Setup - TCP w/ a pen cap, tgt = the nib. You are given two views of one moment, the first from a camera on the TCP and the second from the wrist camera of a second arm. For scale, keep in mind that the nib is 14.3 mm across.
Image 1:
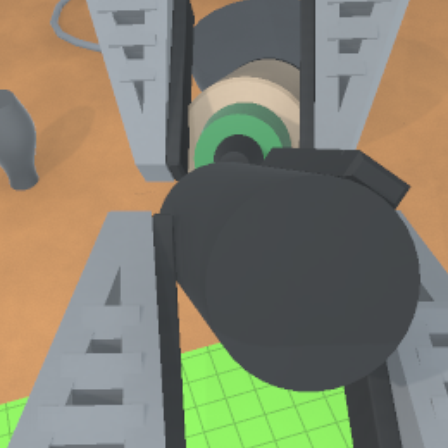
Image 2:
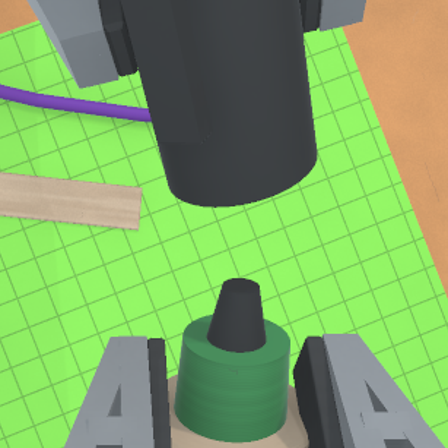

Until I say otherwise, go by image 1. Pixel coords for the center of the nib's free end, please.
(234, 167)

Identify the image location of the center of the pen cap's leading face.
(225, 230)

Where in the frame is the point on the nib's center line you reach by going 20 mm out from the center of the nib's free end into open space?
(217, 196)

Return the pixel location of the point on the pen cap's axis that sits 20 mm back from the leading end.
(257, 250)

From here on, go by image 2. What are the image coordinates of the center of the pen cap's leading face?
(241, 169)

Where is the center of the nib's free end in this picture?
(241, 285)

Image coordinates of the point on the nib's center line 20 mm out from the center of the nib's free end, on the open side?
(256, 107)

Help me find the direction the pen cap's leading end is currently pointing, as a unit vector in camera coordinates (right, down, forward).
[0.24, 0.76, 0.60]

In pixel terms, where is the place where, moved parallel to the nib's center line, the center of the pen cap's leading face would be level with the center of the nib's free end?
(233, 264)

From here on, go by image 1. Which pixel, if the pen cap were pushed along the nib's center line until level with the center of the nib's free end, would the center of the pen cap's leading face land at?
(234, 210)

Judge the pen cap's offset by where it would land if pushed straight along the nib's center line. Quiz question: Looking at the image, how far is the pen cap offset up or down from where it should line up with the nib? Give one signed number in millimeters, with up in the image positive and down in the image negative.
-6 mm

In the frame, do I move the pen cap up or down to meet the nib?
up

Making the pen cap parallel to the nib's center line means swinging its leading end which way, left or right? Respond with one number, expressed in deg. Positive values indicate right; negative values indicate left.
16

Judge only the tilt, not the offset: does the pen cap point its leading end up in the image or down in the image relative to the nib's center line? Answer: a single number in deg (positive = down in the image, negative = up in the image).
8

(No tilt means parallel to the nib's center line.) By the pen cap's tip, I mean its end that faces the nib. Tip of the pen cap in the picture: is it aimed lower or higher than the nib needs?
lower

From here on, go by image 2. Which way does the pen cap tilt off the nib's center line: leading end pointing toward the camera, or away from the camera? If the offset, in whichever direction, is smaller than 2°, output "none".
Away
